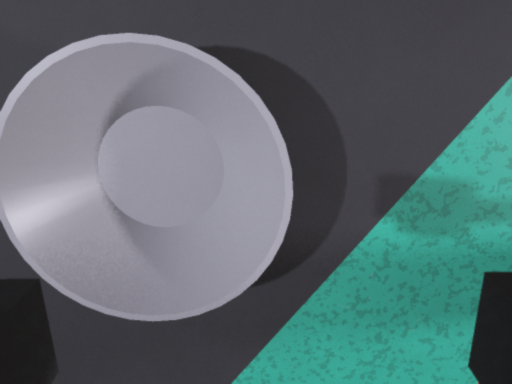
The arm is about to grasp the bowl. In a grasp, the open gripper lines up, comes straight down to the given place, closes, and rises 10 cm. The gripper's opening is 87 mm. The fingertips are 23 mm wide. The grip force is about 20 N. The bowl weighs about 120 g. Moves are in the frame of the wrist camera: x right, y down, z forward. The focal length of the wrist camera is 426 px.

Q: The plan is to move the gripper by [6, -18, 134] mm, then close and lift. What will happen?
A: It swings in the fingers, since they grip too far from its center of mass.
